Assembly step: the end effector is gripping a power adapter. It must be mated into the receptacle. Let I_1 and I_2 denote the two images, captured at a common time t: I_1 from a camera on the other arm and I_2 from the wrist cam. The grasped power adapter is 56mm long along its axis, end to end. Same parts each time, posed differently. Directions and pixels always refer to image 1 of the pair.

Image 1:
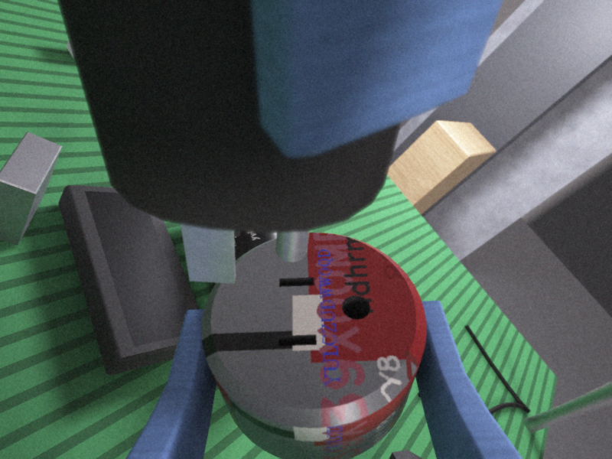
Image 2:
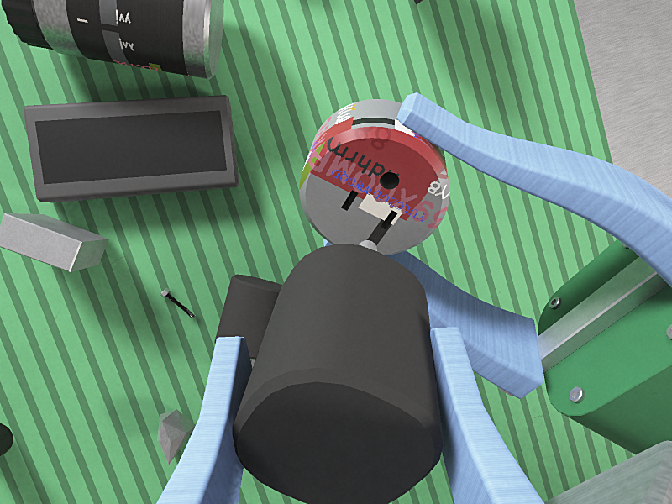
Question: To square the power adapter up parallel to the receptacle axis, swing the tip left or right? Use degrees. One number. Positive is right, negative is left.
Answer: 7.1
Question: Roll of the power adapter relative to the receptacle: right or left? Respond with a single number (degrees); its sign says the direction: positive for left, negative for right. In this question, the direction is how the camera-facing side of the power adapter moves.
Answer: 1.7
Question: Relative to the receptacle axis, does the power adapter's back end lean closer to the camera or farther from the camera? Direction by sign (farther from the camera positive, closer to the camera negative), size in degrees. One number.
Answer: 2.1
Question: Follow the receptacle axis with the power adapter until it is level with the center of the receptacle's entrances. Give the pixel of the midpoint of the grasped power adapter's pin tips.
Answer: (264,312)

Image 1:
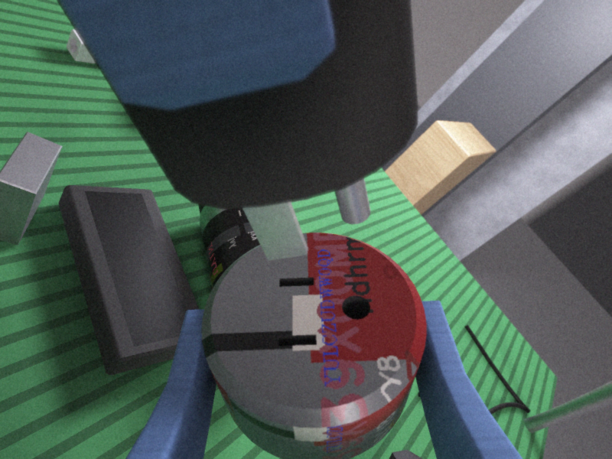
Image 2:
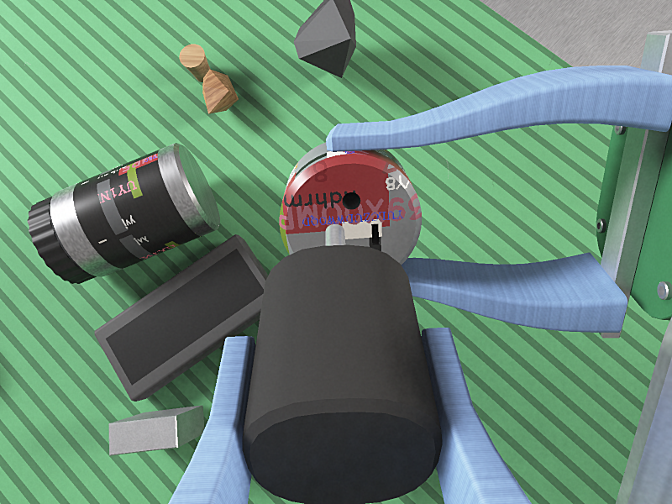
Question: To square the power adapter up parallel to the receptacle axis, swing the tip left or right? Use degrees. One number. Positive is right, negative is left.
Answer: -12.2
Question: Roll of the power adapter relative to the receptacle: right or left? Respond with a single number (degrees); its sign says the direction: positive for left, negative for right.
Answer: 2.5
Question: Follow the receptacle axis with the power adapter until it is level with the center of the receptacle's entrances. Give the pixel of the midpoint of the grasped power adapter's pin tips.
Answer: (321,285)

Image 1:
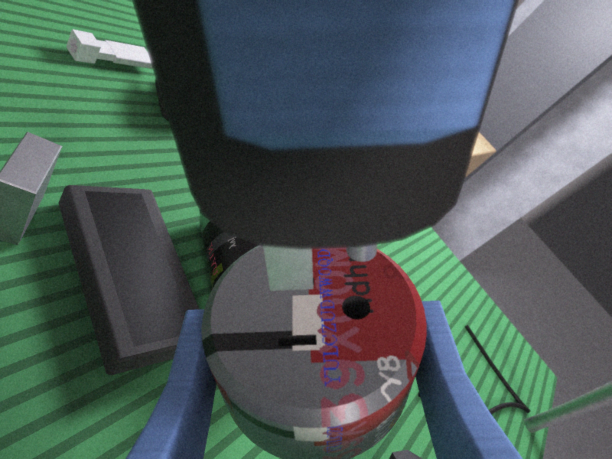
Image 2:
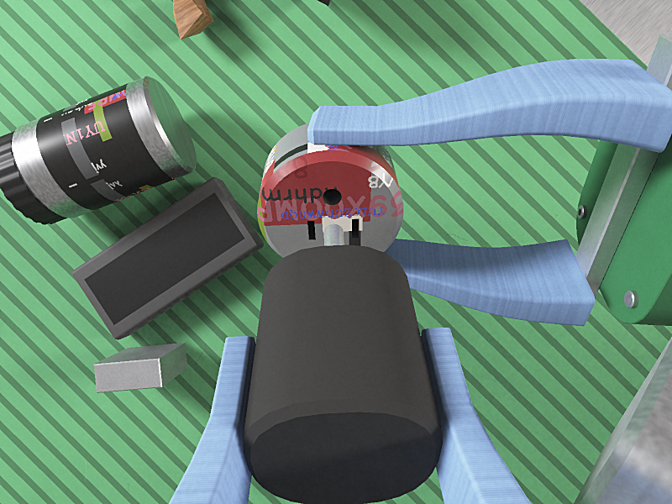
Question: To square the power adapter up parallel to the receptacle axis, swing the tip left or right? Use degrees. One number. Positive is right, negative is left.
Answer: 0.0
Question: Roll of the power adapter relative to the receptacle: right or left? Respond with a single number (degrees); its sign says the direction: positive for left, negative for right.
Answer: 0.0
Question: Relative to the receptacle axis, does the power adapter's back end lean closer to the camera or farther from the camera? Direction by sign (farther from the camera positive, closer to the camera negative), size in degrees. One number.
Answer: 0.0
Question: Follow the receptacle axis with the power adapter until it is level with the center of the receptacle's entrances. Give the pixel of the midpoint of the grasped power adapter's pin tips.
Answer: (324,308)

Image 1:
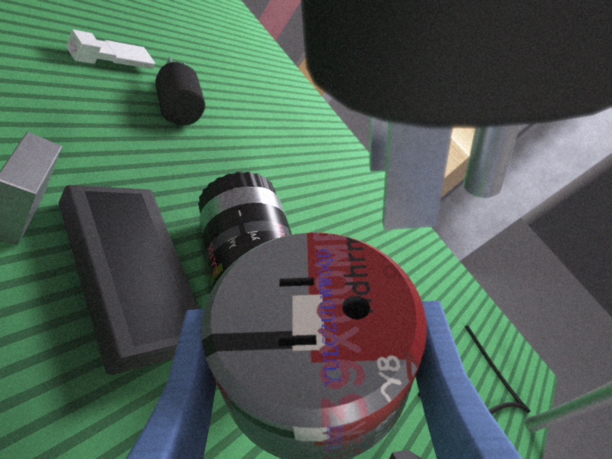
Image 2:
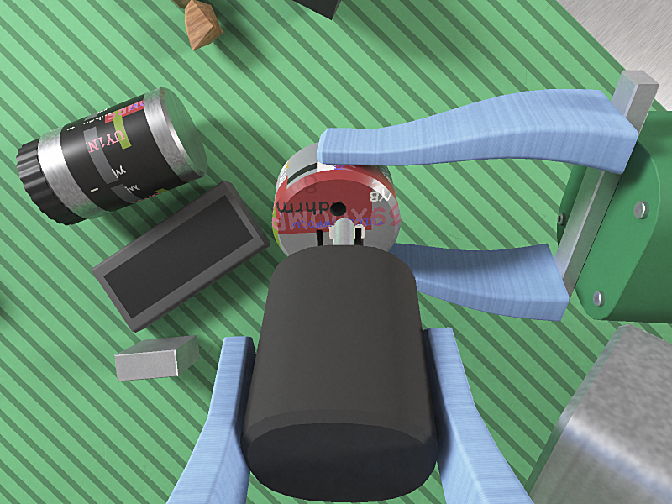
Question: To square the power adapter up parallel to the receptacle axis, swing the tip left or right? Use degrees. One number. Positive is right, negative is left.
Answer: -3.1
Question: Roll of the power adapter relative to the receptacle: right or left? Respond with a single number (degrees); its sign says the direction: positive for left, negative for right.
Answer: 0.0
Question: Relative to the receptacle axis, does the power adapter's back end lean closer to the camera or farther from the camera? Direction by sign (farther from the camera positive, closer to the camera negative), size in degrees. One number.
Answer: 2.9
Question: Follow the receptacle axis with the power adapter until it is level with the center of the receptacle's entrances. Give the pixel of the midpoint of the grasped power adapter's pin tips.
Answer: (407,309)
